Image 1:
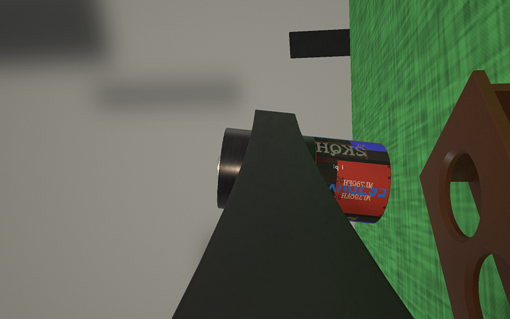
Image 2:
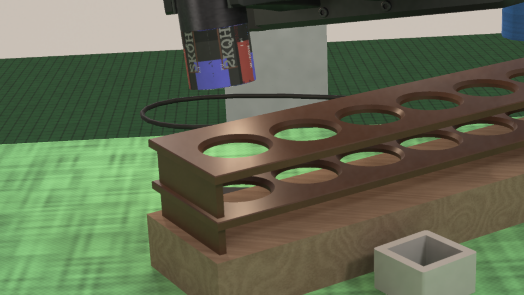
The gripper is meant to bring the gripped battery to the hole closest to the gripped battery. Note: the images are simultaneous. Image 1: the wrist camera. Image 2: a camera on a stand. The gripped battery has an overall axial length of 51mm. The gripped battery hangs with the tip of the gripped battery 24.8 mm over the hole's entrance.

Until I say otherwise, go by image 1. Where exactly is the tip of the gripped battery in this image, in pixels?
(375, 183)

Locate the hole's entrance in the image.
(457, 194)

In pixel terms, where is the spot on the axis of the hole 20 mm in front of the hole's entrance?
(391, 194)

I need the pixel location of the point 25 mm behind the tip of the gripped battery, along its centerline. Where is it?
(298, 175)

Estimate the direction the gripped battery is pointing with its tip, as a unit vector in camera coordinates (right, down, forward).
[0.99, 0.10, 0.01]

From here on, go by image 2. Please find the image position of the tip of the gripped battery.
(222, 84)

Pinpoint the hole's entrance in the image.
(235, 145)

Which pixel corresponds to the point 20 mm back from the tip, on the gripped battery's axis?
(215, 32)

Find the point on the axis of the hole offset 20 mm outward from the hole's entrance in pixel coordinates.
(232, 96)

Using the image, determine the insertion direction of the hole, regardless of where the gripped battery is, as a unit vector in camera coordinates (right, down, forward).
[0.04, 0.95, 0.32]

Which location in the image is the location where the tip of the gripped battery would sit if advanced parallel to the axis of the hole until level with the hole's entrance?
(226, 145)

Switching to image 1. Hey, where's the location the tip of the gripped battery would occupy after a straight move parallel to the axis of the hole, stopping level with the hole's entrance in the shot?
(456, 183)

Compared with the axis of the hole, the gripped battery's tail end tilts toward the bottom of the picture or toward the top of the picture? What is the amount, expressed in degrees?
5.5° up

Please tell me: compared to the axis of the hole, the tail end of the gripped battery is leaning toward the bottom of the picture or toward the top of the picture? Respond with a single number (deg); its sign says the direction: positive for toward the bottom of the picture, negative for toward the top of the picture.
-5.5

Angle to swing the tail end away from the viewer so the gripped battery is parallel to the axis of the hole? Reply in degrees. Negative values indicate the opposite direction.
+8.4

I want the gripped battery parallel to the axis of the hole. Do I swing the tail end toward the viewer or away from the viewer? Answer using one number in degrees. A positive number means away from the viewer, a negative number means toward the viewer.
+8.4

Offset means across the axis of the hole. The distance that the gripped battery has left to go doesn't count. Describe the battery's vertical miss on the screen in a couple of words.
Too far up

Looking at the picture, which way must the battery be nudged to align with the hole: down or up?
Down
